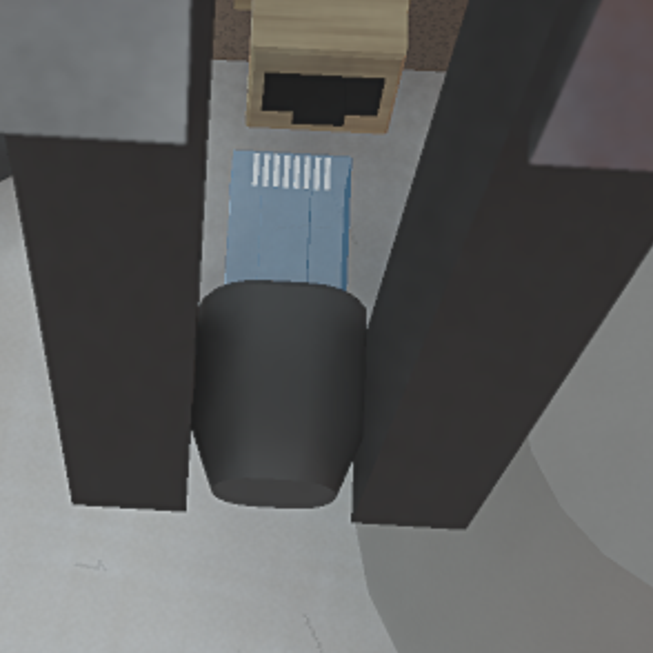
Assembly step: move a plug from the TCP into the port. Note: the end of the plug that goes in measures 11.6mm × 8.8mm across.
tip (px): (289, 168)
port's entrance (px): (322, 94)
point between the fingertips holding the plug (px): (272, 437)
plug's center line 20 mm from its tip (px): (280, 354)
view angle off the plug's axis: 60°
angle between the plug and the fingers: 90°
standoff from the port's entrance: 9.0 mm
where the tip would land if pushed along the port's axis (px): (293, 89)
